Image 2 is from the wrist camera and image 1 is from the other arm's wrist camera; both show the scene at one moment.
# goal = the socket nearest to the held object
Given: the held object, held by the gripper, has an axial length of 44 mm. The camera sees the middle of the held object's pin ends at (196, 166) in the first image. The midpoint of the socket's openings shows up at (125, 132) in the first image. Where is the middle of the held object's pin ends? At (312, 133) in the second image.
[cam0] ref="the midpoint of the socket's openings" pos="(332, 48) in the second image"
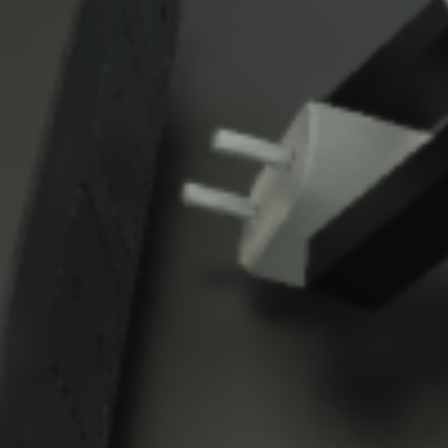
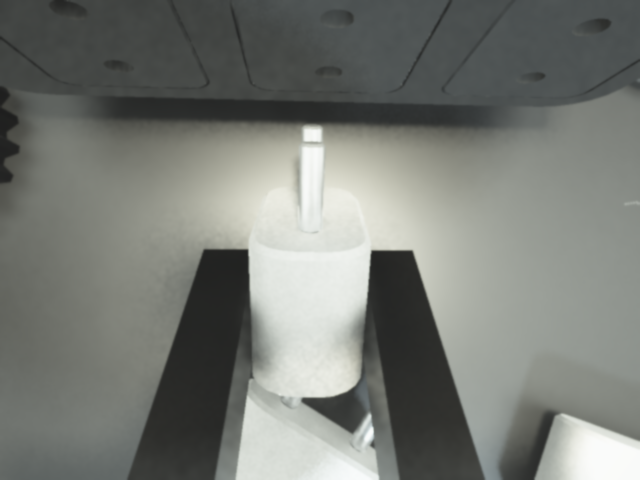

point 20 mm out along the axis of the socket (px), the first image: (231, 131)
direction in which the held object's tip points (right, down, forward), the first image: [-0.92, -0.30, -0.26]
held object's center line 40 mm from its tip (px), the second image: (307, 320)
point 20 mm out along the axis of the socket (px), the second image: (331, 163)
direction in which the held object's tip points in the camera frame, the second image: [0.03, -0.93, -0.37]
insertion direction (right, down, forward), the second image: [0.01, -1.00, 0.07]
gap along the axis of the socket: 13 mm
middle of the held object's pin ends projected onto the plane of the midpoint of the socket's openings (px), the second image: (313, 64)
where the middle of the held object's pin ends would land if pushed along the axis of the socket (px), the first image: (128, 167)

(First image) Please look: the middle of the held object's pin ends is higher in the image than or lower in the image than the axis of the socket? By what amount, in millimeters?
lower, 6 mm

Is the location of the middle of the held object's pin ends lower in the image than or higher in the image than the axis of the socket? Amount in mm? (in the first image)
lower, 6 mm

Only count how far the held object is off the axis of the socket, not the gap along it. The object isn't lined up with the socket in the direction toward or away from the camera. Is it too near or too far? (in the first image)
Too far

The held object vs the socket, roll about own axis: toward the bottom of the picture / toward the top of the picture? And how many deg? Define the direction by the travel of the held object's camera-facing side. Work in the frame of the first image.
down, 1°

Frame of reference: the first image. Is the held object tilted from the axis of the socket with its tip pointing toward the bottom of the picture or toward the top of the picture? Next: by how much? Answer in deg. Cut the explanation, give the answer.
up, 16°

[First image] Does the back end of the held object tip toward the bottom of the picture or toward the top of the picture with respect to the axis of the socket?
down

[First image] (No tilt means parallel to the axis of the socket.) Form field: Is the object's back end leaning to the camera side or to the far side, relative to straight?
The back end leans 21° to the far side.

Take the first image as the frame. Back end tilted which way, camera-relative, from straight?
Away from the camera.
